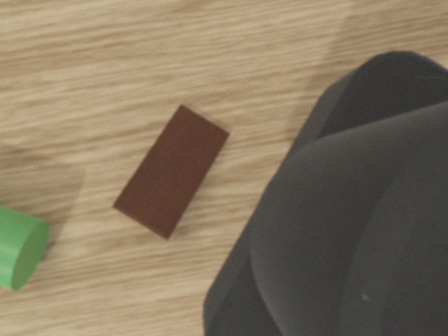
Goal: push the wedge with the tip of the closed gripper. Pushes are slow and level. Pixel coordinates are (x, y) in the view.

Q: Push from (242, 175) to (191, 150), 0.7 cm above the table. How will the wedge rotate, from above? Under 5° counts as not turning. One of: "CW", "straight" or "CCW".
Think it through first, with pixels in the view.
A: In the view, it goes mostly left.
The center of mass is at (166, 181).
The push's line passes above the center of mass.
Pushing left, above the center of mass, turns it counterclockwise.
Answer: CCW
